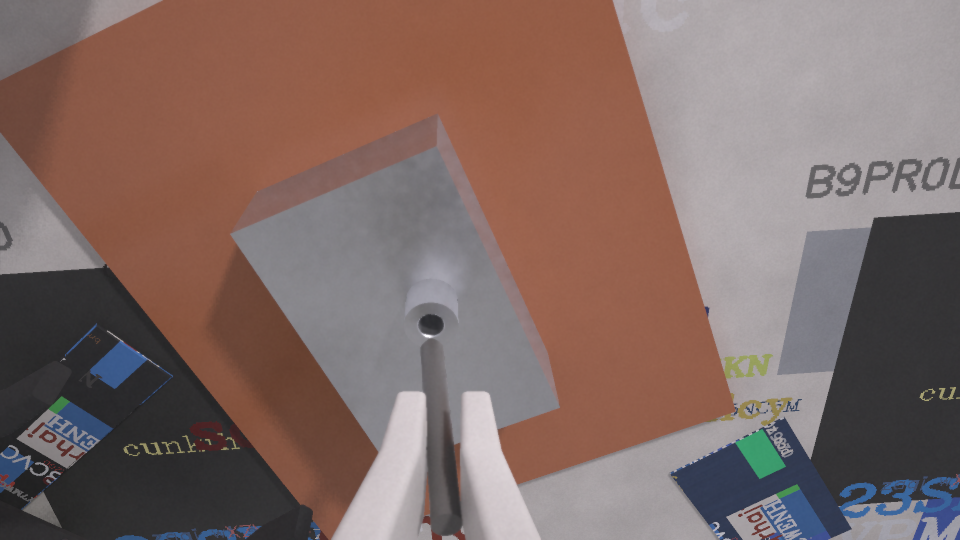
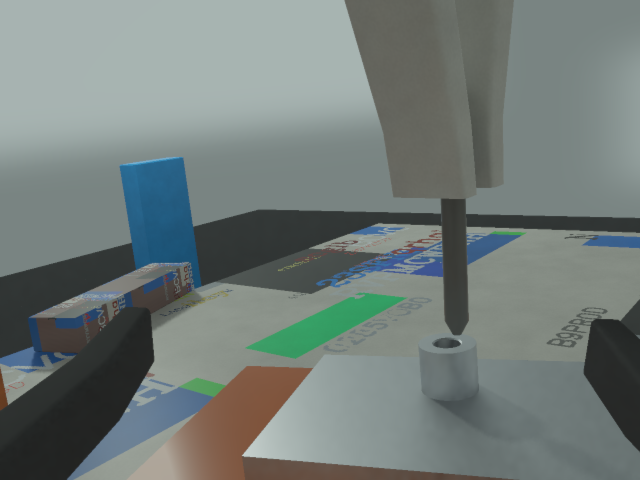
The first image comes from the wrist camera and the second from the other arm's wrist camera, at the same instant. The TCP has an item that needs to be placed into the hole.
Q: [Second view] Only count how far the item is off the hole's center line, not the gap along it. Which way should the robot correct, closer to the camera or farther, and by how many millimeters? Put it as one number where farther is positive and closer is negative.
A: +2 mm

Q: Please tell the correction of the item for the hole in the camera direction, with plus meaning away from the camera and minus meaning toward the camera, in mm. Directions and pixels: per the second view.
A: +2 mm

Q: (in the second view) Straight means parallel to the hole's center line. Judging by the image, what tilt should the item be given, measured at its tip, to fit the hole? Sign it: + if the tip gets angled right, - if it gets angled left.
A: 2°

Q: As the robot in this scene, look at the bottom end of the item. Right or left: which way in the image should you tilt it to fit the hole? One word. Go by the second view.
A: right

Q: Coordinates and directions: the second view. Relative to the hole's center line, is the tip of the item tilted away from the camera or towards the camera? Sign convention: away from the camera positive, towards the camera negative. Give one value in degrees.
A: -3
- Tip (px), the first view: [431, 341]
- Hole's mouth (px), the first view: [431, 325]
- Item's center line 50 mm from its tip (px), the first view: [442, 471]
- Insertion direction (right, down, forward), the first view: [-0.05, -0.49, 0.87]
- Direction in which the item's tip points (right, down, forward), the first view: [-0.11, -0.48, 0.87]
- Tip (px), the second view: [457, 334]
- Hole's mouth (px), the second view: [447, 342]
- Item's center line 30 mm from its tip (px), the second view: [453, 223]
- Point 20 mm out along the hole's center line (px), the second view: [442, 272]
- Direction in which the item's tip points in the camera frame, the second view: [0.06, 0.99, 0.15]
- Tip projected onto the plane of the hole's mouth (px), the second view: [457, 344]
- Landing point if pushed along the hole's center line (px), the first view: [431, 335]
